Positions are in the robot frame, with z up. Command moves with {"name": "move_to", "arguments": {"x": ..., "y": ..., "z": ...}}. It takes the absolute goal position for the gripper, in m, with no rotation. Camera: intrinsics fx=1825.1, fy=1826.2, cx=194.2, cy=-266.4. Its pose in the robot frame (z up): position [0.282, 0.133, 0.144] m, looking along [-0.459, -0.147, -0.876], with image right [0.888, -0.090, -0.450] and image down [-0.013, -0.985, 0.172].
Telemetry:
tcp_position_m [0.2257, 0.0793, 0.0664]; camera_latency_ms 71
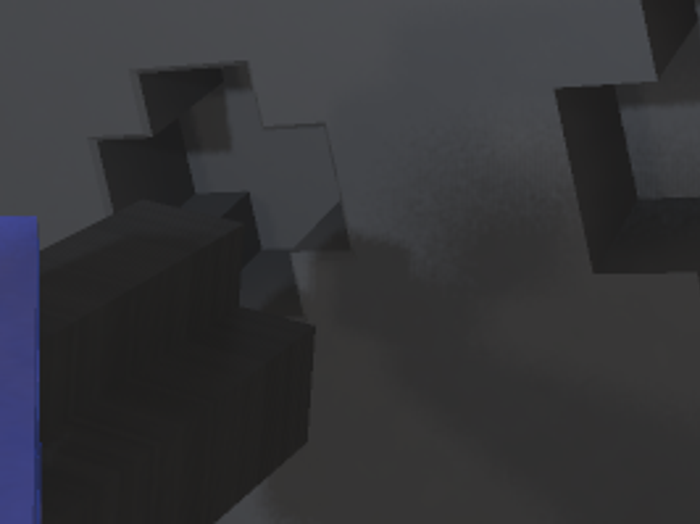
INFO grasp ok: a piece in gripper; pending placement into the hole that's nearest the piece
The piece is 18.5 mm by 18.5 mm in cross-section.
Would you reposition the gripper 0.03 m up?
{"name": "move_to", "arguments": {"x": 0.2257, "y": 0.0793, "z": 0.0964}}

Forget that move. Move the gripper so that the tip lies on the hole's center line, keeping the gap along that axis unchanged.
{"name": "move_to", "arguments": {"x": 0.2156, "y": 0.0784, "z": 0.0664}}

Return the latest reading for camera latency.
71 ms
